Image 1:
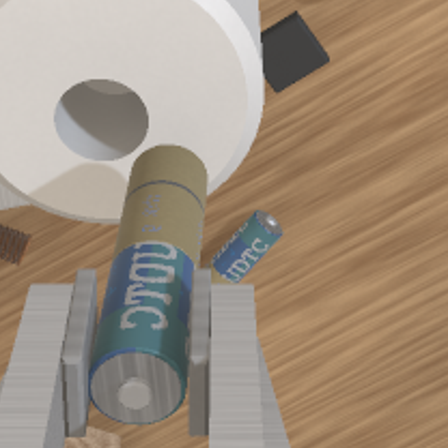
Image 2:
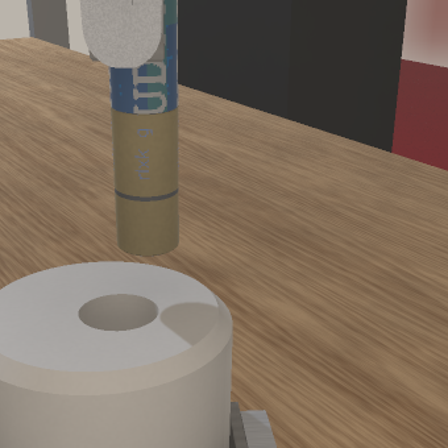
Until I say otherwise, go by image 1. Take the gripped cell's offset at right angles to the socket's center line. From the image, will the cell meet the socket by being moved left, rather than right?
Yes

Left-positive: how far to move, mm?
10.1 mm

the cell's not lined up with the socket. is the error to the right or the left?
to the right

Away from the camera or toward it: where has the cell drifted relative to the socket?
Away from it

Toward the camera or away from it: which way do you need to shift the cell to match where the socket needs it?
Toward

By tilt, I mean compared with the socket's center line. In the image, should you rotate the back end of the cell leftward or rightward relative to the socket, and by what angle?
Rightward, 2°

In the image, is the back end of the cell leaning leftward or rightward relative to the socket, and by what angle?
Leftward, 2°

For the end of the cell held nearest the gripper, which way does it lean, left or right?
left
